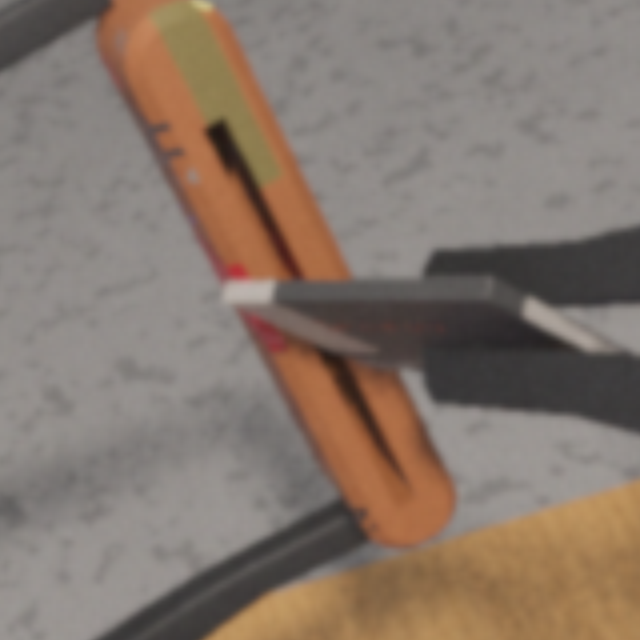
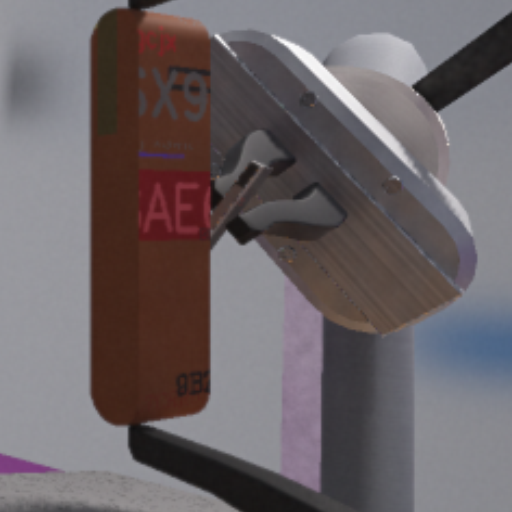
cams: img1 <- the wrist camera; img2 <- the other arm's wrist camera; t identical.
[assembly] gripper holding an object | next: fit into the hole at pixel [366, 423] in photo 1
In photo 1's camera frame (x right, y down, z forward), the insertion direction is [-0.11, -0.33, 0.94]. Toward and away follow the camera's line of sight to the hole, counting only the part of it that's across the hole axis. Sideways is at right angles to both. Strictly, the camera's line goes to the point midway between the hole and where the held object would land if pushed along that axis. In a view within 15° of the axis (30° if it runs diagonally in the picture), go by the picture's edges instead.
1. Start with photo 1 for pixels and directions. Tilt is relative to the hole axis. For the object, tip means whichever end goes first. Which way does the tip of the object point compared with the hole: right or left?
Left
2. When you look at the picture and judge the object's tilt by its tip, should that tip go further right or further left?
The tip should go further right.
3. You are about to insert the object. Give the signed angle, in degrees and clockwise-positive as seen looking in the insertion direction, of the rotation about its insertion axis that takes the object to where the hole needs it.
+35°
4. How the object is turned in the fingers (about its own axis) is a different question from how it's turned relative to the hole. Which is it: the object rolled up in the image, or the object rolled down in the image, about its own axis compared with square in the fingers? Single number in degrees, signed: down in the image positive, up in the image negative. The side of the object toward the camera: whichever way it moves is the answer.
-17
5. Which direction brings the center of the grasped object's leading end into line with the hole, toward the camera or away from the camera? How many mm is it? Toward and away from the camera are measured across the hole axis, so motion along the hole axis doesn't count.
away, 17 mm
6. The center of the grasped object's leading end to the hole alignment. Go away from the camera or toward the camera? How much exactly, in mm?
away, 17 mm
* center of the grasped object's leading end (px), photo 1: (302, 327)
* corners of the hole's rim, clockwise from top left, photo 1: (312, 345), (333, 333), (417, 498), (396, 509)
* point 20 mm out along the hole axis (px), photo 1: (441, 509)
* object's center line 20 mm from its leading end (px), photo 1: (458, 329)
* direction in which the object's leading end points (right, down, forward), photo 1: [-0.54, 0.02, 0.84]
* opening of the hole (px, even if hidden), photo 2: (191, 308)
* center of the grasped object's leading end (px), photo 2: (215, 217)
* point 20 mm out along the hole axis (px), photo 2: (263, 302)
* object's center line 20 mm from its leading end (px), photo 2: (228, 213)
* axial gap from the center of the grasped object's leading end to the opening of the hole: 4 mm
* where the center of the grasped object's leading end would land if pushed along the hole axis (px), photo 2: (199, 217)
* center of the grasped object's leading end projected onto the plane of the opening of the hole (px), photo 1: (290, 313)
